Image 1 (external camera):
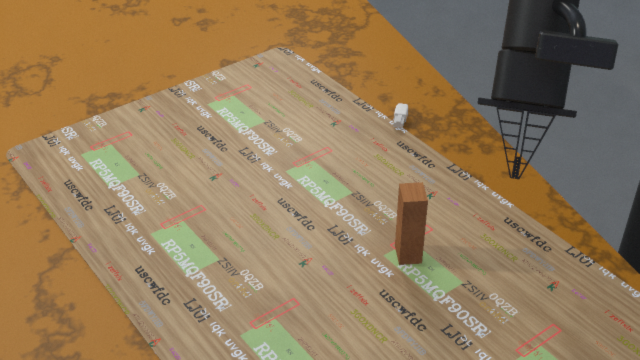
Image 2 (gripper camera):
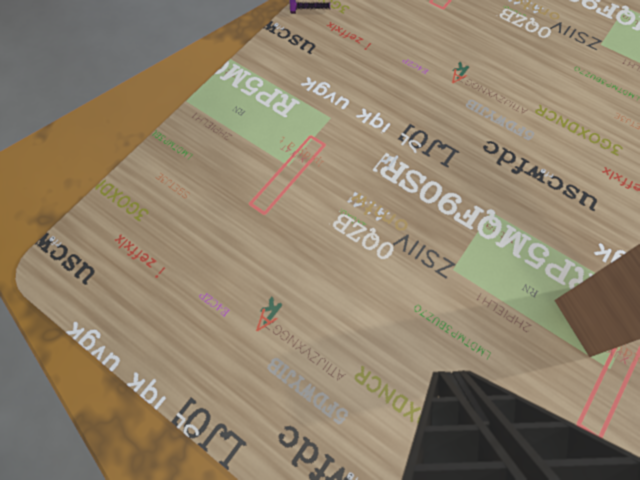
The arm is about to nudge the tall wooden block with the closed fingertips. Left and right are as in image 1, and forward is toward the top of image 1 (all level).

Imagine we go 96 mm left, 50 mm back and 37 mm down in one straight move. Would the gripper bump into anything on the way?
Yes
